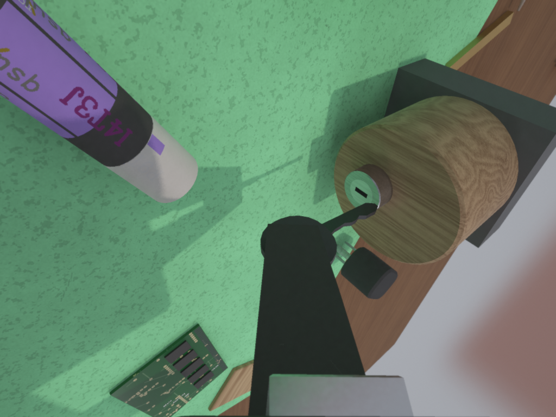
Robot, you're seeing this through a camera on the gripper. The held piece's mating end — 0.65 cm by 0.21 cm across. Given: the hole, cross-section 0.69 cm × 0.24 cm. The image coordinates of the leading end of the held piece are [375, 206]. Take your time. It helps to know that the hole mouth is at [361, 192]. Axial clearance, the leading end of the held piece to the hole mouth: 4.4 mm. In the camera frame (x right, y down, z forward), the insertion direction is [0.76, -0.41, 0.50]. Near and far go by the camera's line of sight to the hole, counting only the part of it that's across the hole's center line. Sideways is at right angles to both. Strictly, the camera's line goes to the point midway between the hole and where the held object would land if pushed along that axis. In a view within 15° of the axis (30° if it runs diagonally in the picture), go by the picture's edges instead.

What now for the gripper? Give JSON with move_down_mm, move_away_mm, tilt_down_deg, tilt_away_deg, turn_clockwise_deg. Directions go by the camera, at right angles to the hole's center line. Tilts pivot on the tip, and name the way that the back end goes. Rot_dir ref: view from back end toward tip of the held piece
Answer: {"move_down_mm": -8.5, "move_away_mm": 7.5, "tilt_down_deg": 5, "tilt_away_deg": -3, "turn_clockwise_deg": 0}
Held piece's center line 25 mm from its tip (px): [330, 229]
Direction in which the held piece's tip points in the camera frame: [0.83, -0.35, 0.44]
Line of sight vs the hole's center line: 47.5°
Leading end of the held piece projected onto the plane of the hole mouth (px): [382, 202]
